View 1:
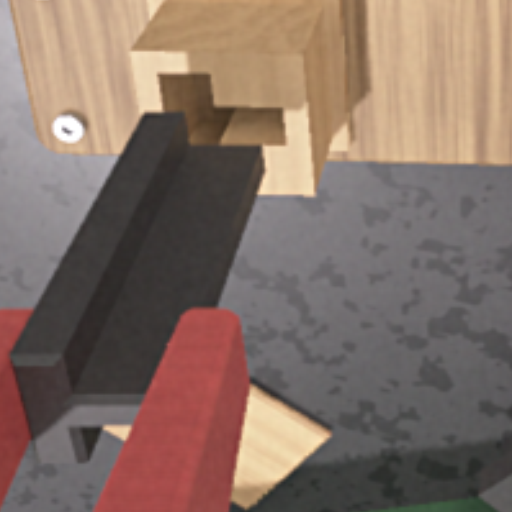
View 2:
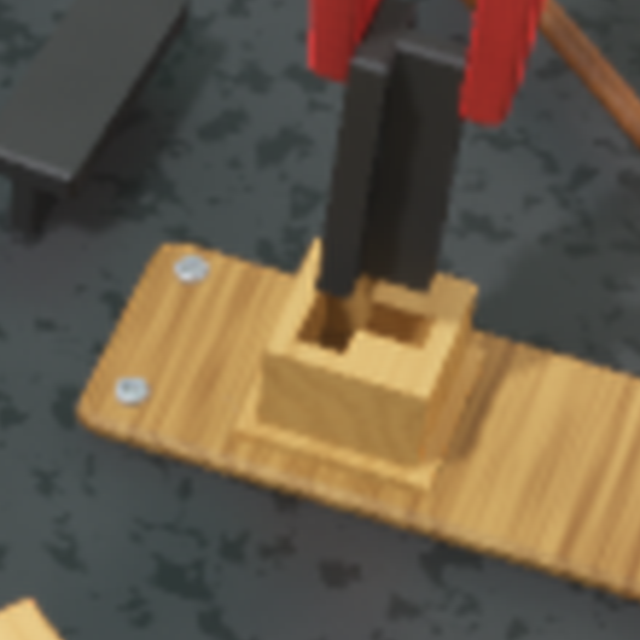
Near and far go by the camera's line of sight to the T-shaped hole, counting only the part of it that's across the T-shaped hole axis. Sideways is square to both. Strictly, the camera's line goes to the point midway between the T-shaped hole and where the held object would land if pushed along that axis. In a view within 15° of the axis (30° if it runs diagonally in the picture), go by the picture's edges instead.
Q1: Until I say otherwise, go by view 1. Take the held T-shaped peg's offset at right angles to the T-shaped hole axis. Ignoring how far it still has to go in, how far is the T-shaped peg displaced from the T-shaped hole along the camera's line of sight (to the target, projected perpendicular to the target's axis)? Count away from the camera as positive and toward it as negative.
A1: -0.6 mm
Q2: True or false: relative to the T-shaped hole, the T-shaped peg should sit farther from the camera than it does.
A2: True
